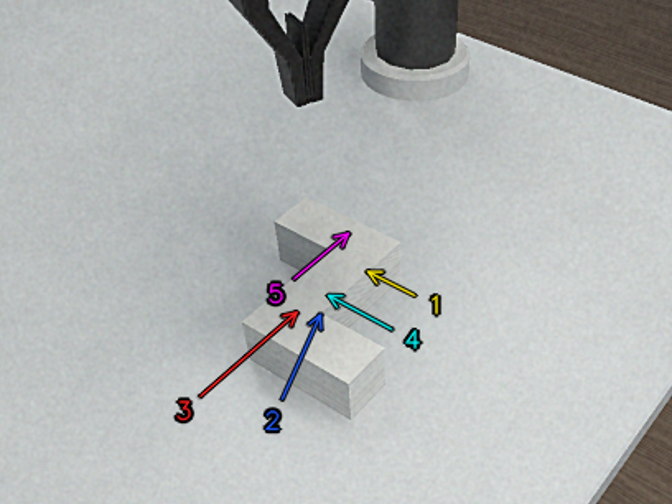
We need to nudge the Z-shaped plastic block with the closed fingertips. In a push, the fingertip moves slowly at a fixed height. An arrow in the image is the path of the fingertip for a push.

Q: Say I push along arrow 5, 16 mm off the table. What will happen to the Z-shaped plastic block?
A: It slides, and turns clockwise by about 20° (seen from above).
